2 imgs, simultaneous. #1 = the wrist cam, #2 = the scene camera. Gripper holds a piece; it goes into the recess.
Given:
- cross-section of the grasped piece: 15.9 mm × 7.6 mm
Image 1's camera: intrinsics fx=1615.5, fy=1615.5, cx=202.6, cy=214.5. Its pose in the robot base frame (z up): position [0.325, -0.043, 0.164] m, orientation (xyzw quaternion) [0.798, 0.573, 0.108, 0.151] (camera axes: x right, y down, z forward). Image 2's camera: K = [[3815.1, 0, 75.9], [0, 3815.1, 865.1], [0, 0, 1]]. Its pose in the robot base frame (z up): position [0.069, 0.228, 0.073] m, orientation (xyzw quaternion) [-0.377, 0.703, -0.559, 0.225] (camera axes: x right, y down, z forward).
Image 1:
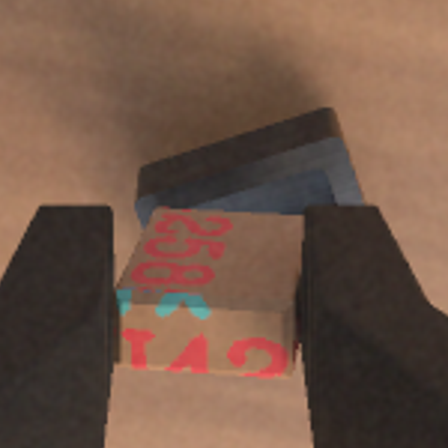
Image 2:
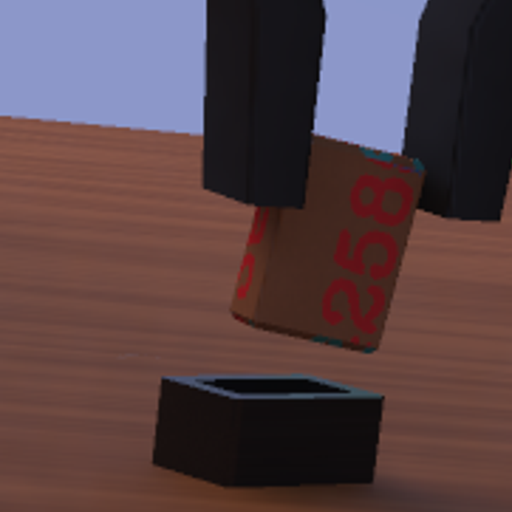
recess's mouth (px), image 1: (257,228)
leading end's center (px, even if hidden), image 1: (234,244)
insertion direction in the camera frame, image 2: [-0.10, 0.96, 0.27]
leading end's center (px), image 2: (302,336)
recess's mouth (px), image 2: (273,386)
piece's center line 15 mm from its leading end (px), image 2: (337,204)
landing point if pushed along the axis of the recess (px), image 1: (233,222)
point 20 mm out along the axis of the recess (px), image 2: (294,207)

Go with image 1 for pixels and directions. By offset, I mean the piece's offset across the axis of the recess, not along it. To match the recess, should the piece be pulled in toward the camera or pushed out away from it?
Pushed out

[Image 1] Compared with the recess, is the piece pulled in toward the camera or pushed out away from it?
Pulled in
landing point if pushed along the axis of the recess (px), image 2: (295,388)

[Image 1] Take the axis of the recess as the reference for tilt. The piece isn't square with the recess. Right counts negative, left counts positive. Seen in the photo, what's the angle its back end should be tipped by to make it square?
-9°

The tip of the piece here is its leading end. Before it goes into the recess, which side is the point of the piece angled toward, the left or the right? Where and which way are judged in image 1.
It's angled toward the right.
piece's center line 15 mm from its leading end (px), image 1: (212,306)

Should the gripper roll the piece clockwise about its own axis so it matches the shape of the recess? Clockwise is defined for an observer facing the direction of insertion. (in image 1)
no

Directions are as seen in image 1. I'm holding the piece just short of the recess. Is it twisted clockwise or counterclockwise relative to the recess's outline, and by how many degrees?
Clockwise, 19 degrees.
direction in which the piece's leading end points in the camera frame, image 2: [-0.25, 0.94, 0.22]
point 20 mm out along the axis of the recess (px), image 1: (263,310)
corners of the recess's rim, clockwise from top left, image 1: (164,215), (324,165), (349,241), (192,289)

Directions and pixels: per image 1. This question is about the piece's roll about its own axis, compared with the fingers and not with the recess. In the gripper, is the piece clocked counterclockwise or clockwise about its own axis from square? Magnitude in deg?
0°
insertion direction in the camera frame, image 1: [0.00, -0.37, 0.93]

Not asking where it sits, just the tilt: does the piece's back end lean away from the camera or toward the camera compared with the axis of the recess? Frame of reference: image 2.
away

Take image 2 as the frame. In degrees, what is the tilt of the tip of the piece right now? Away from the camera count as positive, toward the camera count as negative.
-3°
